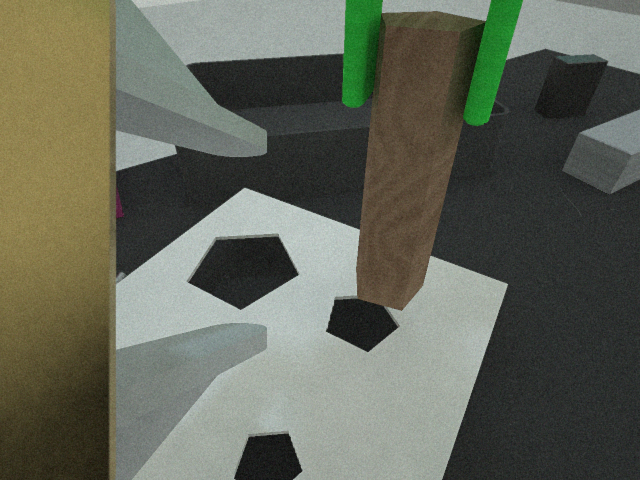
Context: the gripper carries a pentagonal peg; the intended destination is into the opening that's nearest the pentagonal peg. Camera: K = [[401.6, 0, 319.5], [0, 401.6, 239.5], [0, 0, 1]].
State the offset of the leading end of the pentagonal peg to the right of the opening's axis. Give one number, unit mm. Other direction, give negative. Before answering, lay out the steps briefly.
Tip at (386, 284), opening at (361, 319)
Gap along the axis ≈ 18.4 mm
Pushed straight in, it lands at (380, 318)
Its miss has a component of 19.6 px to the right
Scale that way ≈ 2.8 px/mm
Offset = 19.6 / 2.8 = 7.0 mm
Answer: 7.0
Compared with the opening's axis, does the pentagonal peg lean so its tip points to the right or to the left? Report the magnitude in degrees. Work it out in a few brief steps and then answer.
Tip at (386, 284)
50 mm back along its center line: (409, 142)
If it were straight, that would be at (407, 147)
The difference has a component of 1.6 px to the right
At about 4.05 px/mm, that's 1.6 / 4.05 = 0.4 mm
Its upper end leans asin(0.4 / 50) = 0° that way
Answer: 0°
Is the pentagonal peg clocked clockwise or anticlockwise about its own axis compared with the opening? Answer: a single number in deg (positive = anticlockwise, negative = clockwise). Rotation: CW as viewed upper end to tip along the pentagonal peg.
11
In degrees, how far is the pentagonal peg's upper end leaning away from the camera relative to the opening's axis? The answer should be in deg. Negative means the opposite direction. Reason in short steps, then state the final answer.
Tip at (386, 284)
50 mm back along its center line: (409, 142)
If it were straight, that would be at (407, 147)
The difference has a component of 4.8 px further from the camera
At about 1.87 px/mm, that's 4.8 / 1.87 = 2.6 mm
Its upper end leans asin(2.6 / 50) = 3° that way, so its tip points nearer to the camera
Answer: 3
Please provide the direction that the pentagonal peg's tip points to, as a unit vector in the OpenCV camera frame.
[-0.02, 0.79, 0.62]
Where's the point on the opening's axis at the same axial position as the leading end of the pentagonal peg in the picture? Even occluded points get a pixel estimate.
(364, 284)
